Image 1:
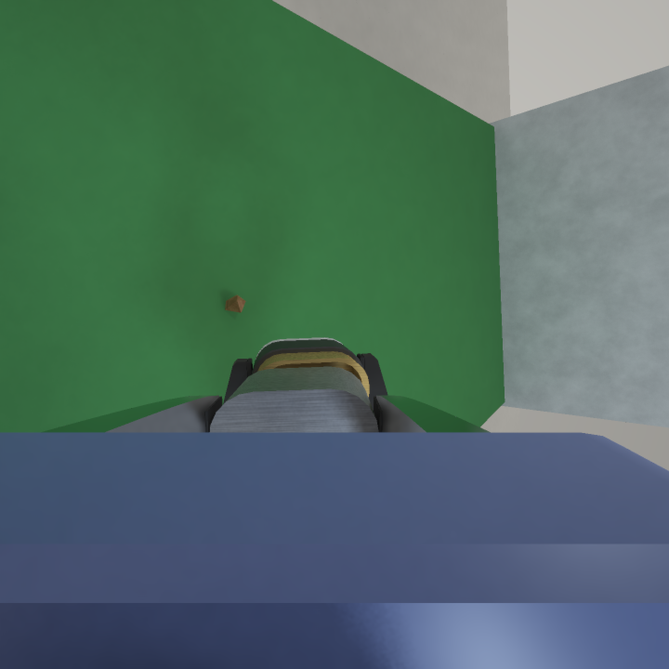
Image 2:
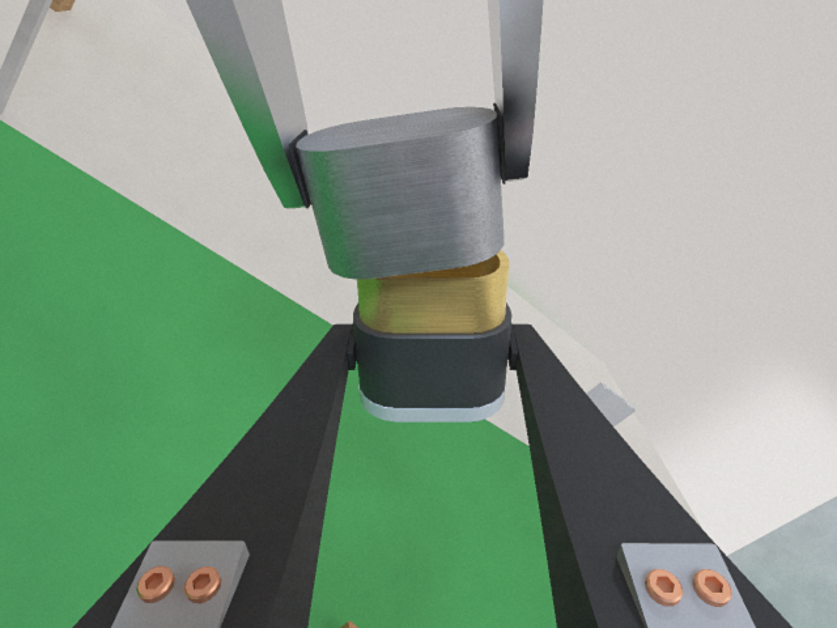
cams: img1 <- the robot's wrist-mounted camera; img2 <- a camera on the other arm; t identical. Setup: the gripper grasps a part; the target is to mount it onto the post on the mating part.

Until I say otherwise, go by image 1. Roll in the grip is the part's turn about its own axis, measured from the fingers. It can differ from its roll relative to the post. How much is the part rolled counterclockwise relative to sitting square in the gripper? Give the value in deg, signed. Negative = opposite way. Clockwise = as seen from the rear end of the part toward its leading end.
2
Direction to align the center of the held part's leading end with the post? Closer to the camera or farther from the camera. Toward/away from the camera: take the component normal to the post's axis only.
closer
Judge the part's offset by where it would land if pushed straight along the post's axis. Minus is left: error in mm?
-5.6 mm
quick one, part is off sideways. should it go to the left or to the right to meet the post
to the right
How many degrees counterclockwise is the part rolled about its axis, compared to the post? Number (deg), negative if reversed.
1
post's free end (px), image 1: (312, 391)
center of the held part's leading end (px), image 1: (301, 407)
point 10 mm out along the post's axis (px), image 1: (315, 398)
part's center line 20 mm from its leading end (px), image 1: (297, 425)
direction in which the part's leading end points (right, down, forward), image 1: [0.00, -0.13, 0.99]
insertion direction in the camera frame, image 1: [-0.13, -0.12, 0.98]
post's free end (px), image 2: (432, 260)
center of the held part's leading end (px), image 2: (415, 249)
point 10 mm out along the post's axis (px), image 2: (432, 228)
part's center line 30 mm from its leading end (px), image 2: (397, 140)
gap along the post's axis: 5.5 mm
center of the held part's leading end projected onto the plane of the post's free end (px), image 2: (415, 266)
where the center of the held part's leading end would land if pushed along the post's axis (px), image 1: (300, 403)
